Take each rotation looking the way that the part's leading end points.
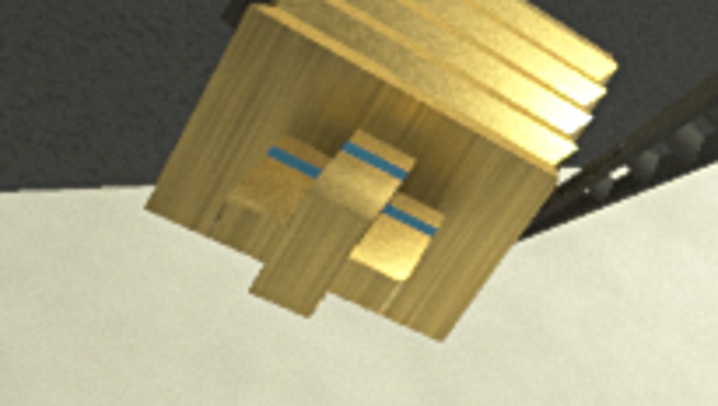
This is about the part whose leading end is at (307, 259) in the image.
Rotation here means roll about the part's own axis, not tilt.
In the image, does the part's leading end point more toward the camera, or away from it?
Toward
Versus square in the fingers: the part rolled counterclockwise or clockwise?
Clockwise
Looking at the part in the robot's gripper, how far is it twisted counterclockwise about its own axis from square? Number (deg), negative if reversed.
-15.1
